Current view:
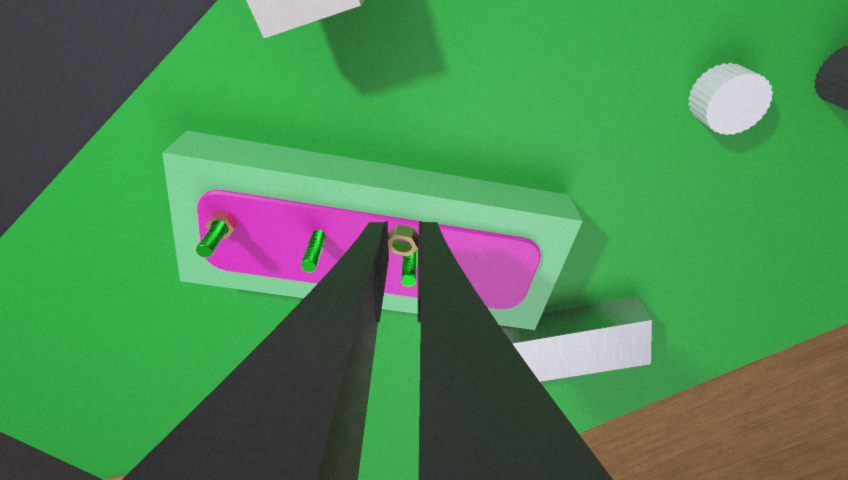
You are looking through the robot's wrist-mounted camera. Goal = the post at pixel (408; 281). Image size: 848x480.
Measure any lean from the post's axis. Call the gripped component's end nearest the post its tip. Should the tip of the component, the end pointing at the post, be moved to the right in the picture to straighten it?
No
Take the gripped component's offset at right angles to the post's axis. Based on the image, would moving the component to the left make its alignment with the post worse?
Yes
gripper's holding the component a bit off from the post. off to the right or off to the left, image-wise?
to the left
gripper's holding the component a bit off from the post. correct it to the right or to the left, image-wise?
to the right
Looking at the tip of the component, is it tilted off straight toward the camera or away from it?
Toward
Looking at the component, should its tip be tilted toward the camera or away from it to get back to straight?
away
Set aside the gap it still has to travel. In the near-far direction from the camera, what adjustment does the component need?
Move it farther from the camera.
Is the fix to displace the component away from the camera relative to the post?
Yes
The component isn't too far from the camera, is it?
No, it isn't.
